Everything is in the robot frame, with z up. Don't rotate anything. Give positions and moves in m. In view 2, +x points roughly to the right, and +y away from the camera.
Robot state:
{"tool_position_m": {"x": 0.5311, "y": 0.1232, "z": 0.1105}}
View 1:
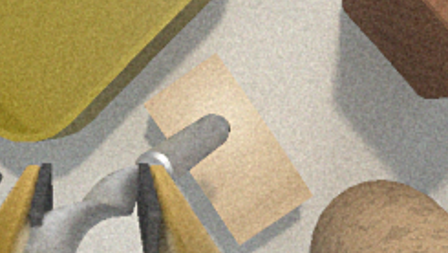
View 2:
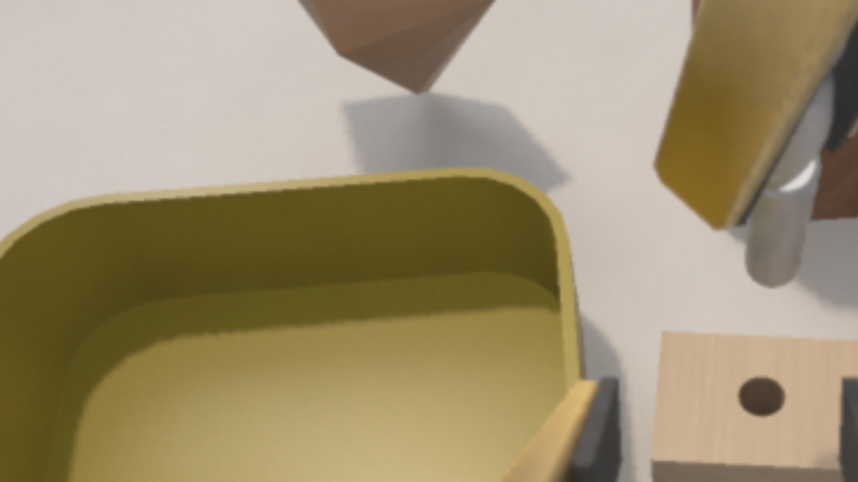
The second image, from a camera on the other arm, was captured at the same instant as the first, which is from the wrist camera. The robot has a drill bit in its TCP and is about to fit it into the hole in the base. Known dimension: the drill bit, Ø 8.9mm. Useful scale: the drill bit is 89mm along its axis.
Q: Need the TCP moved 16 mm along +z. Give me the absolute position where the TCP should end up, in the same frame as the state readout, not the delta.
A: {"x": 0.5311, "y": 0.1232, "z": 0.1265}
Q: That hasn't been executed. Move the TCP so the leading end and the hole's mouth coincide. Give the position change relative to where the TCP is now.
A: {"x": 0.0005, "y": -0.0004, "z": -0.0391}
